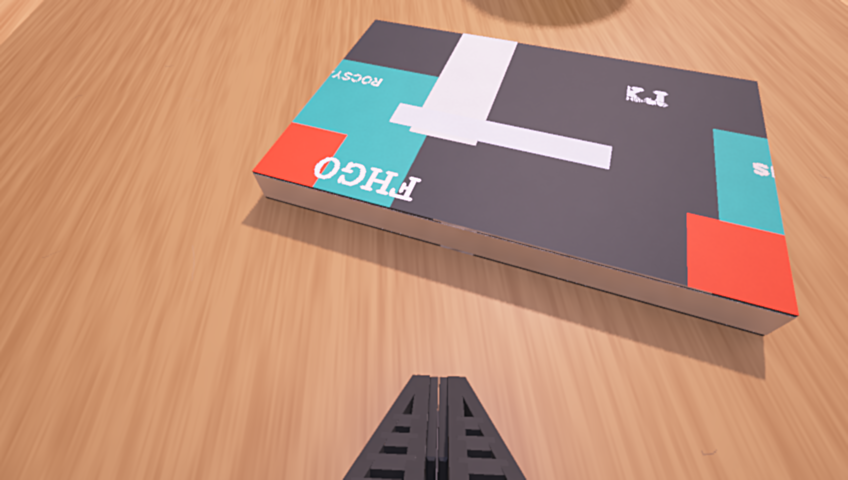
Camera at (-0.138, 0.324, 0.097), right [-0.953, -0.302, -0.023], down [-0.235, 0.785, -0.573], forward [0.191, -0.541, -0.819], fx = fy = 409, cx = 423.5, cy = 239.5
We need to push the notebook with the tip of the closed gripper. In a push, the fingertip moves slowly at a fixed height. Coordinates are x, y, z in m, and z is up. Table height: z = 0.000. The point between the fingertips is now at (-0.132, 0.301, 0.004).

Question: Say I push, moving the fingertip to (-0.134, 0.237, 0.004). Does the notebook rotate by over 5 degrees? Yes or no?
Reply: No

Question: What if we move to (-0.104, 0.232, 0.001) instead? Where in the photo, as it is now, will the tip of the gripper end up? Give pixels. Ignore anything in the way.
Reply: (415, 161)
